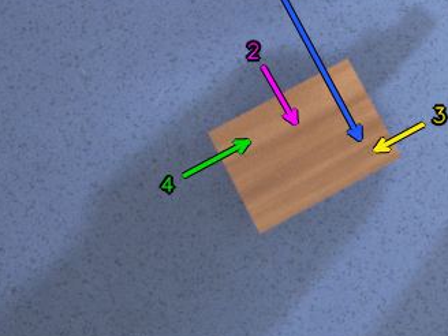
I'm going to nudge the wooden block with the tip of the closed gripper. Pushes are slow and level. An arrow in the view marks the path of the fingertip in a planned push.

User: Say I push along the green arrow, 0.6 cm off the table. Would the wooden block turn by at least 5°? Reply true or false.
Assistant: true
